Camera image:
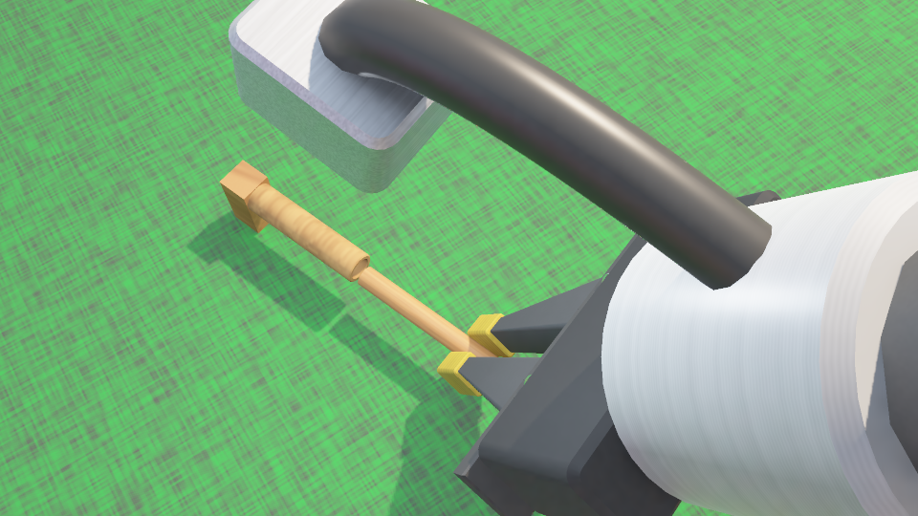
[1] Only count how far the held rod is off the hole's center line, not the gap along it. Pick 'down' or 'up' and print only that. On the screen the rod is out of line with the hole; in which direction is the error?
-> down
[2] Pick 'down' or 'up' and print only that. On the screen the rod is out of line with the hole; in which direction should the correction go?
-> up
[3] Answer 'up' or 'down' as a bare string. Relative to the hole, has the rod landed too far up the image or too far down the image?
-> down
